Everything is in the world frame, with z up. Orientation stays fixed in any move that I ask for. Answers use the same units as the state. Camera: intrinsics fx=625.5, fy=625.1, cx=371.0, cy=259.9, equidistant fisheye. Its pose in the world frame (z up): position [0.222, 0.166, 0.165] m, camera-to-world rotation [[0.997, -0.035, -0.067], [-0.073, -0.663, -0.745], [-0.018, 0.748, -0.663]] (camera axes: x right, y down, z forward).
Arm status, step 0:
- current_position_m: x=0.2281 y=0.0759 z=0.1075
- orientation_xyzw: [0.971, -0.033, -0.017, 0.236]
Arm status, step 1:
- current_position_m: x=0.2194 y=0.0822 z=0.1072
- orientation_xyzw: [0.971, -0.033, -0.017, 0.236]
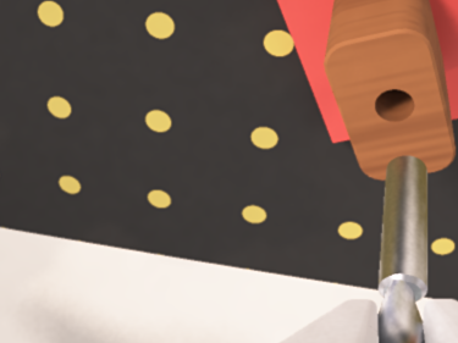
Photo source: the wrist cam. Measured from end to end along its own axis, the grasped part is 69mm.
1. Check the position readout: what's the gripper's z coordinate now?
0.1072
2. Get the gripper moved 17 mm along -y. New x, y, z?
x=0.2194 y=0.0652 z=0.1072
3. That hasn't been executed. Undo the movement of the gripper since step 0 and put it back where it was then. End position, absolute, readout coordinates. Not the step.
x=0.2281 y=0.0759 z=0.1075
